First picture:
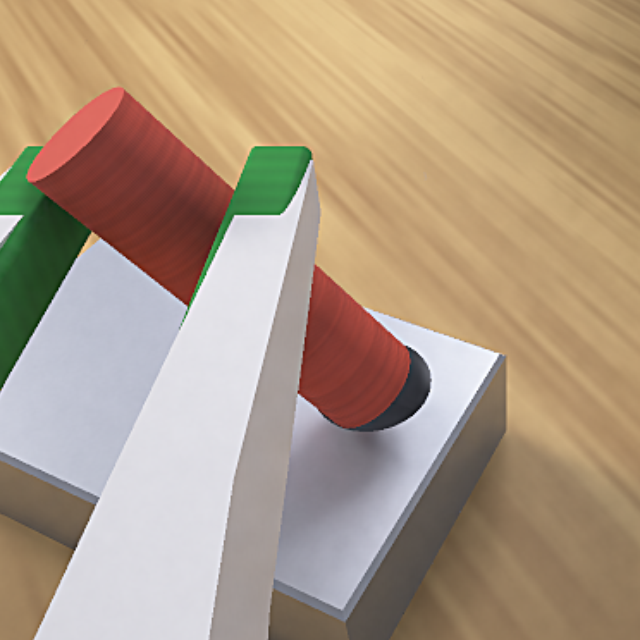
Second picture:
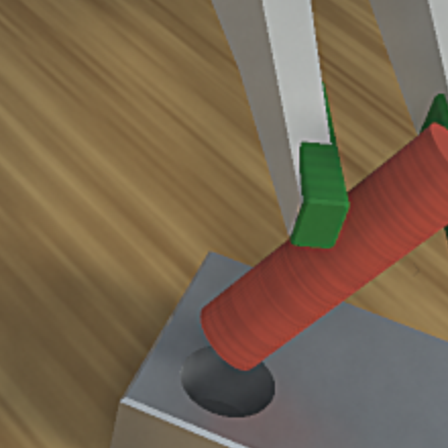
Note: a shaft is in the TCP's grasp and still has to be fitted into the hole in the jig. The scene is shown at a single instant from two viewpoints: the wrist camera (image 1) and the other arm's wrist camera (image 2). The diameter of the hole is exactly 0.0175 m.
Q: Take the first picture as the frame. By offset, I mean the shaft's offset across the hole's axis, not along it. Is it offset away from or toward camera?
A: Toward
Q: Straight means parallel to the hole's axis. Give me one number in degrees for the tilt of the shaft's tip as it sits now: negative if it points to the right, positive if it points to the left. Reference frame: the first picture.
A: -33°
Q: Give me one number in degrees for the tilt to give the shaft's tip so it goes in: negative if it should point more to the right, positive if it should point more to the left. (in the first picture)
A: +33°
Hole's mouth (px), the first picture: (372, 383)
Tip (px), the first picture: (369, 383)
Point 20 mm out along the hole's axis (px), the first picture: (358, 285)
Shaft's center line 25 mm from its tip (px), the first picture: (243, 275)
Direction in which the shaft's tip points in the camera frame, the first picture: [0.55, 0.63, 0.55]
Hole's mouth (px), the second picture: (227, 380)
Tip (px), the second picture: (228, 337)
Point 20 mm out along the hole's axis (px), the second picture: (251, 302)
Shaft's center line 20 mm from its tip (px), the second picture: (311, 273)
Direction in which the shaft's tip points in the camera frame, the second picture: [-0.64, 0.53, 0.55]
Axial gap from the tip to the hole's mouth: 6.1 mm
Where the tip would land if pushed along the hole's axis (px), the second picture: (221, 359)
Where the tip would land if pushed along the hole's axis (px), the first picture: (373, 410)
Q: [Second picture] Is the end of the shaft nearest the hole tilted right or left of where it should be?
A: left
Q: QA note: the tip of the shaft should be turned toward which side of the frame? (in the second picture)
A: Right
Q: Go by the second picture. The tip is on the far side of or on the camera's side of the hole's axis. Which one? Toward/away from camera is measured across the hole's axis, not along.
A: Far side
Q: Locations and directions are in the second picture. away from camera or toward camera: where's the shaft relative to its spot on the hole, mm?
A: away from camera, 4.6 mm
